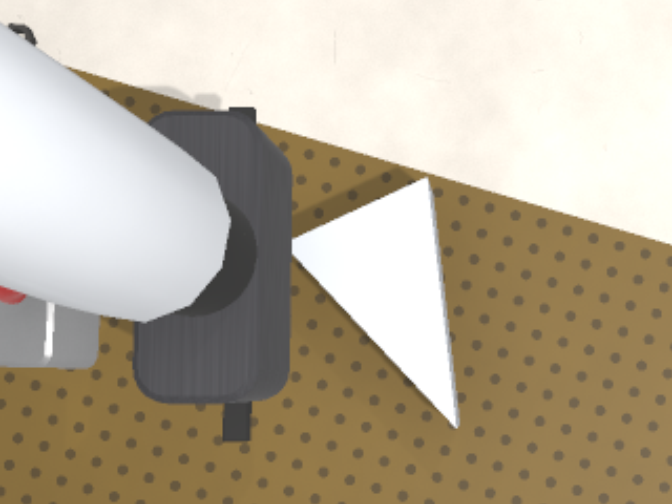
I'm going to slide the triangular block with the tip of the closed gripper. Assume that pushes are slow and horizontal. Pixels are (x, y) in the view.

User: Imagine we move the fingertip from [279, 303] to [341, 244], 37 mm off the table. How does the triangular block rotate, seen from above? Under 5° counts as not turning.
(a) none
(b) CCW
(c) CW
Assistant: c
